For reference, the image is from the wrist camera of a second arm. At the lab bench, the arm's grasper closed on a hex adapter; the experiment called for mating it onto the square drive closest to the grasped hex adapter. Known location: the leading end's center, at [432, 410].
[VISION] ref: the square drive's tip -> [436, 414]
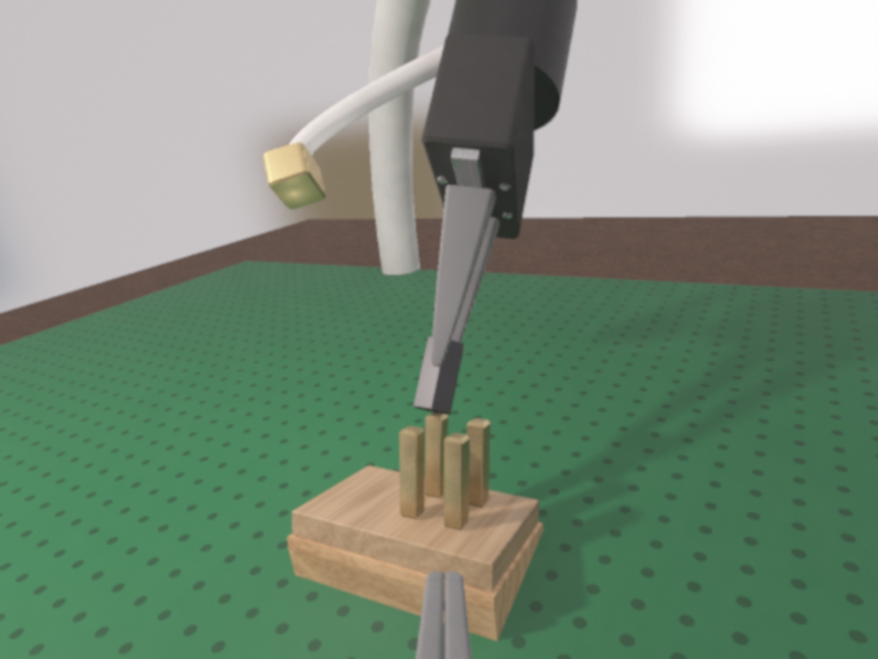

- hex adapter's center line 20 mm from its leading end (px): [440, 373]
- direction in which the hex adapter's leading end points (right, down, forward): [-0.20, 0.96, -0.21]
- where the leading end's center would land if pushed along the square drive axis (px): [432, 418]
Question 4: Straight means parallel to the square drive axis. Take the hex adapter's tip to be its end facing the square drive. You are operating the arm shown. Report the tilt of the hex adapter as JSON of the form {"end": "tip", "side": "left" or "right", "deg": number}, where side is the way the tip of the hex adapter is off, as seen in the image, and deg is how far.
{"end": "tip", "side": "left", "deg": 12}
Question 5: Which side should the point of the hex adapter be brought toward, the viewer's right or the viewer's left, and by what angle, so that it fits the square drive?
The viewer's right, 12°
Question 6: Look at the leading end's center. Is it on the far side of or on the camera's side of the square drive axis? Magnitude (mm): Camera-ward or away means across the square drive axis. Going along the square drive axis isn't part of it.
Hard to tell from this view: somewhere between 9.0 mm to the camera's side and 3.0 mm to the far side. A closer look or another angle would help.
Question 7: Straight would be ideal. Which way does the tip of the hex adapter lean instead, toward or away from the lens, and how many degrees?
Toward the lens, 21°
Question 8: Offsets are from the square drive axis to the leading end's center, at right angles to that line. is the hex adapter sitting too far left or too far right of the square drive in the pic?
too far left
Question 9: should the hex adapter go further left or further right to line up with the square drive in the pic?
further right
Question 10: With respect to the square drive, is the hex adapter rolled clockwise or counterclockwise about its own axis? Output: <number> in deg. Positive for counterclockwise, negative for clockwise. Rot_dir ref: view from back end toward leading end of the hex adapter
+21
